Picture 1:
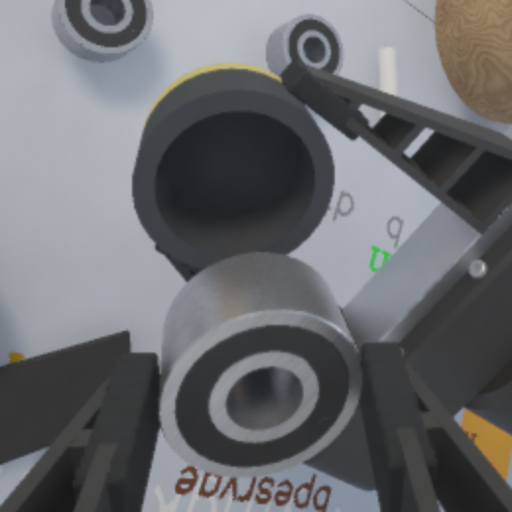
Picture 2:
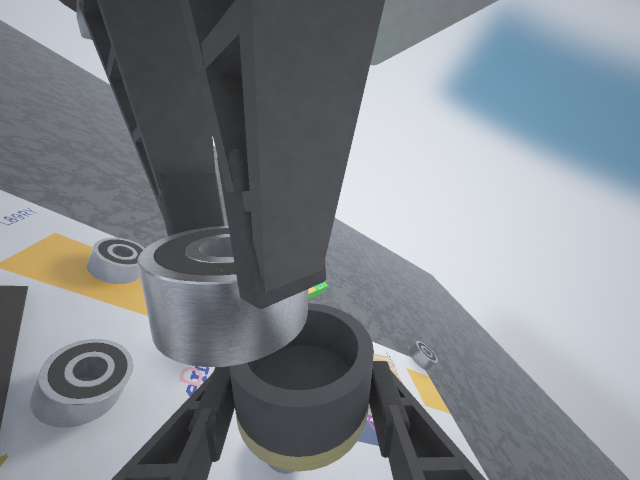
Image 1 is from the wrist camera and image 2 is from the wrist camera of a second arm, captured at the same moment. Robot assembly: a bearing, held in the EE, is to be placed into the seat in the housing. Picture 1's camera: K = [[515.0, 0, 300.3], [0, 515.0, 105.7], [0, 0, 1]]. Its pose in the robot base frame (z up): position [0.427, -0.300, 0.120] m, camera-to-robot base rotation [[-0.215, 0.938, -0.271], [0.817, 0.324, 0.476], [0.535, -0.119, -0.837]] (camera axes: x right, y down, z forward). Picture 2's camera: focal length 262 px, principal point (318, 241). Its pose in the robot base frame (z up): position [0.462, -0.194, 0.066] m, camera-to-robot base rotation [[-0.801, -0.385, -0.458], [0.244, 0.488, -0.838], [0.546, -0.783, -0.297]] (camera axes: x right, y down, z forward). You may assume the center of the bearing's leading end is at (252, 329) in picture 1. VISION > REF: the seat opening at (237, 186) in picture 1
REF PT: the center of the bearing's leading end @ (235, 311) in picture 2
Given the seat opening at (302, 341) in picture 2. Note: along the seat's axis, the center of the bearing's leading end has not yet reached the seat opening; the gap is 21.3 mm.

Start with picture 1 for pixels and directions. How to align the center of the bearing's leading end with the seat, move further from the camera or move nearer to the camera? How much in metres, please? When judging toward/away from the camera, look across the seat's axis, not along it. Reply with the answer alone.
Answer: 0.0209 m nearer
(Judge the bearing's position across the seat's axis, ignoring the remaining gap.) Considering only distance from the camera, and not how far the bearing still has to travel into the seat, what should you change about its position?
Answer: Move it closer to the camera
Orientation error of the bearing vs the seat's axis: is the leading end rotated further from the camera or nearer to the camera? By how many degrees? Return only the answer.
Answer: 2° further
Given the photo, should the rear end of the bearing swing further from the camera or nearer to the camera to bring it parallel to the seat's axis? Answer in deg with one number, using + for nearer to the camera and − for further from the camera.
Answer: -2
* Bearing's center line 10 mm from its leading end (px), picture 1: (259, 367)
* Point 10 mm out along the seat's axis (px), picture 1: (241, 208)
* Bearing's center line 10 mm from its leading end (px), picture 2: (233, 274)
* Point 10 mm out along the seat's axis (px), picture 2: (302, 315)
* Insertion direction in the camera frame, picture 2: [-0.01, 0.94, 0.34]
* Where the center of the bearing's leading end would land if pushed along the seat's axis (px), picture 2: (243, 378)
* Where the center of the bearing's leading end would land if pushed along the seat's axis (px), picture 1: (242, 264)
